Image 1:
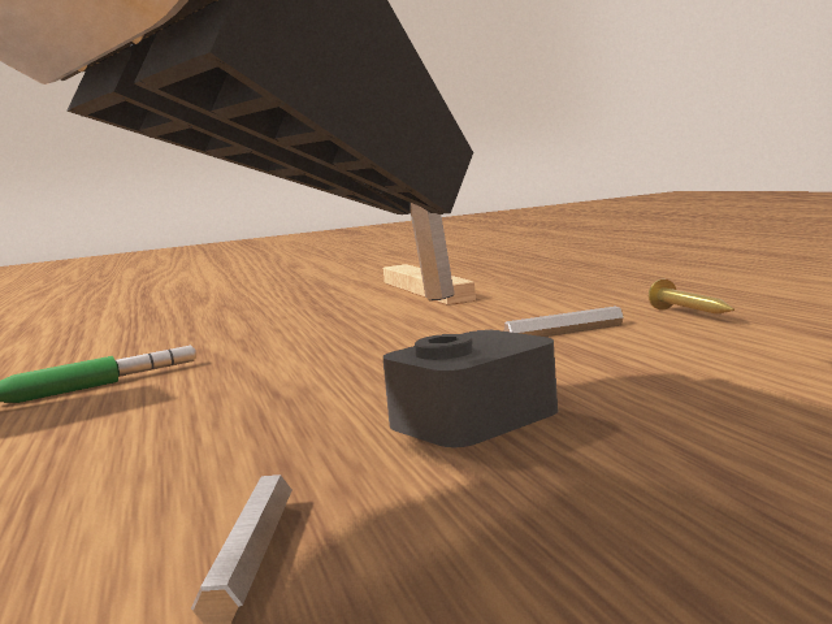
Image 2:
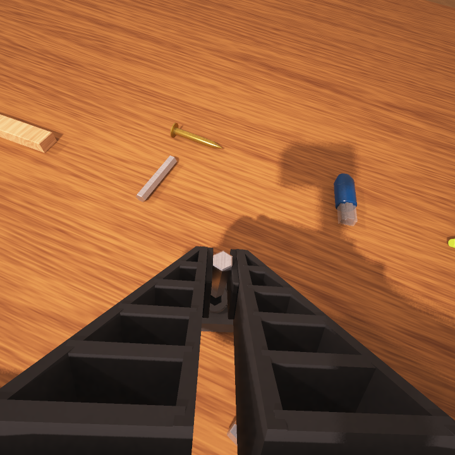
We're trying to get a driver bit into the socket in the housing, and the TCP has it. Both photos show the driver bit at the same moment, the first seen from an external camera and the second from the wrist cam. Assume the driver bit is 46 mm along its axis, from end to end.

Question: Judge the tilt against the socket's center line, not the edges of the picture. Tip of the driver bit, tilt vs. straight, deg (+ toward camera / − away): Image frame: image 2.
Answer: -6°
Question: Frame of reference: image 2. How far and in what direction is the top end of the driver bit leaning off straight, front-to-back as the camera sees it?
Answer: 6° toward the camera
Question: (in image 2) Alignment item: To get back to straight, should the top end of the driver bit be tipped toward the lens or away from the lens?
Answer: The top end should be tipped 6° away from the lens.
